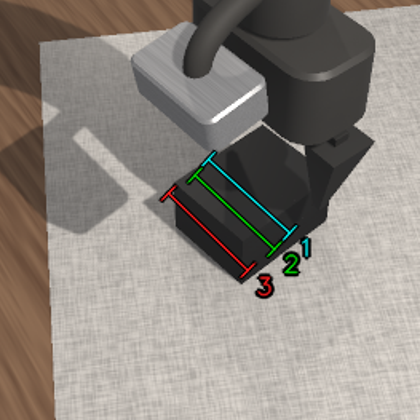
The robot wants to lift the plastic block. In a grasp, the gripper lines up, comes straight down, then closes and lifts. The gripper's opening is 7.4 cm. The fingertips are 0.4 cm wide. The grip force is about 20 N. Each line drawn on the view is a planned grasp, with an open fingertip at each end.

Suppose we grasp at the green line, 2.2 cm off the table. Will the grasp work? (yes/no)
yes
